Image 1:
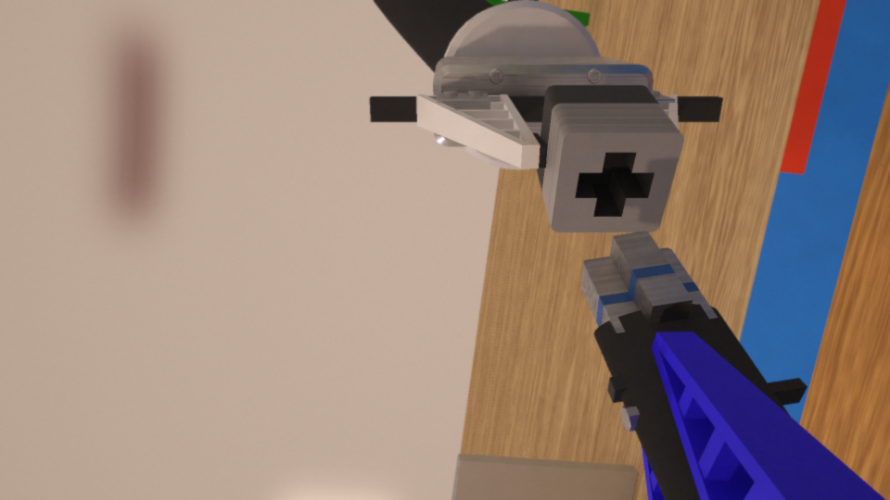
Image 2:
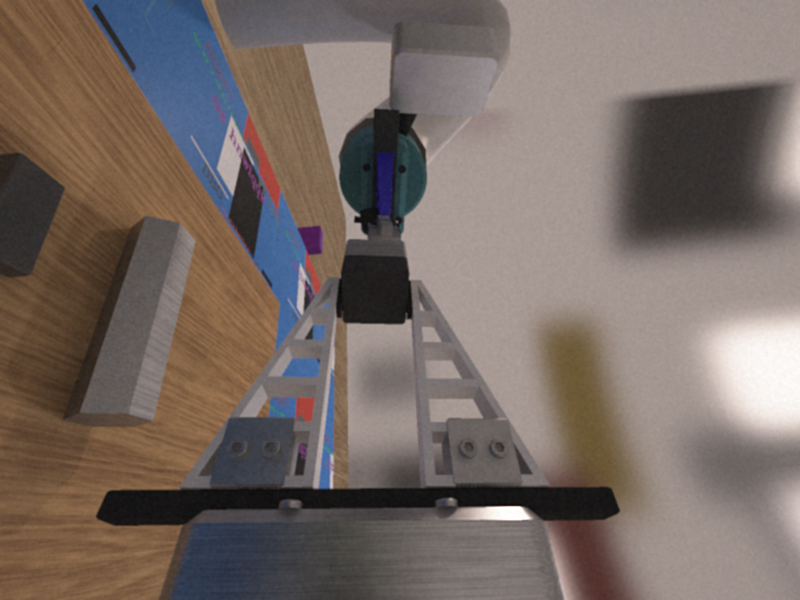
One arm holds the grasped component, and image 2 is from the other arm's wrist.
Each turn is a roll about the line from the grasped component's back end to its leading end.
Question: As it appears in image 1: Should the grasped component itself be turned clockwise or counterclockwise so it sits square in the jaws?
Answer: clockwise
